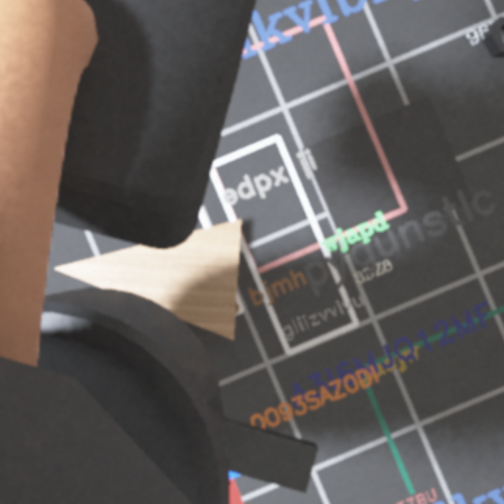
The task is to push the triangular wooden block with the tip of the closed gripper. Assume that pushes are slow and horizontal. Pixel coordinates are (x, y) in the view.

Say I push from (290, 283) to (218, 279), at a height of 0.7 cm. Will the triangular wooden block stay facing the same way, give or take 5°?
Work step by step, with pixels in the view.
In the view, it goes mostly left.
The center of mass is at (176, 275).
The push's line passes through the center of mass.
Pushing left, through the center of mass, slides it with almost no turn.
Answer: Yes.
